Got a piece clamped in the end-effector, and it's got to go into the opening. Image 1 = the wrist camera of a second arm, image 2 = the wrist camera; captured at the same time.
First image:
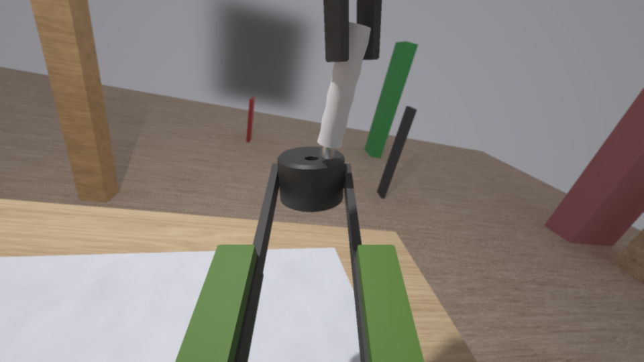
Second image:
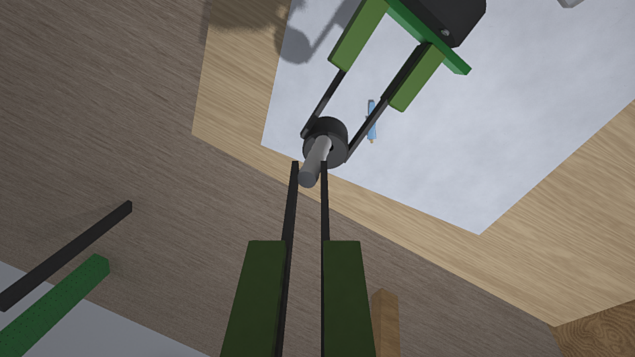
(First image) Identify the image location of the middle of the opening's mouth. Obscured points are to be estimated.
(311, 158)
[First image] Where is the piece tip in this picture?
(326, 156)
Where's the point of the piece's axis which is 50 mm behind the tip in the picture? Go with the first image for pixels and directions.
(353, 42)
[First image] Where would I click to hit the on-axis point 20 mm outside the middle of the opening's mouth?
(311, 118)
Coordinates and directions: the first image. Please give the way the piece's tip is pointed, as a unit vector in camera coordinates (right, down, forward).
[-0.21, 0.87, 0.45]
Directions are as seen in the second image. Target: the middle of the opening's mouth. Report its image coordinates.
(328, 147)
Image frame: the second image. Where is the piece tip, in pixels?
(324, 139)
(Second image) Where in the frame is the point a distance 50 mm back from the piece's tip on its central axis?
(309, 174)
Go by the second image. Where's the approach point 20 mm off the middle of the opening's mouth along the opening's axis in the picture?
(327, 164)
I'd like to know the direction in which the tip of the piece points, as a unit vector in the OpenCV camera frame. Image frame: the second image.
[0.20, -0.52, 0.83]
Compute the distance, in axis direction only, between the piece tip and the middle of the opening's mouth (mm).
3 mm
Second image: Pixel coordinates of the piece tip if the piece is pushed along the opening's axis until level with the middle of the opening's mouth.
(325, 137)
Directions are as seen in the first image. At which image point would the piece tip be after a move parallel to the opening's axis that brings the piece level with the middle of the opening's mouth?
(326, 162)
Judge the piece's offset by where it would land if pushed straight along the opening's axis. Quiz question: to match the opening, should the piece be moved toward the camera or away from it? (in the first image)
Away from it
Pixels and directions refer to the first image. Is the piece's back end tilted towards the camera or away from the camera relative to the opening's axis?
towards
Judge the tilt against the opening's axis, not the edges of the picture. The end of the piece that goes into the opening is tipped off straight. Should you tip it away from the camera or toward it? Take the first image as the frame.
toward
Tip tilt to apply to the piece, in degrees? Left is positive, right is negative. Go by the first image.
-12°
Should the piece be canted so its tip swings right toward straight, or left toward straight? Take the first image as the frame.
Right
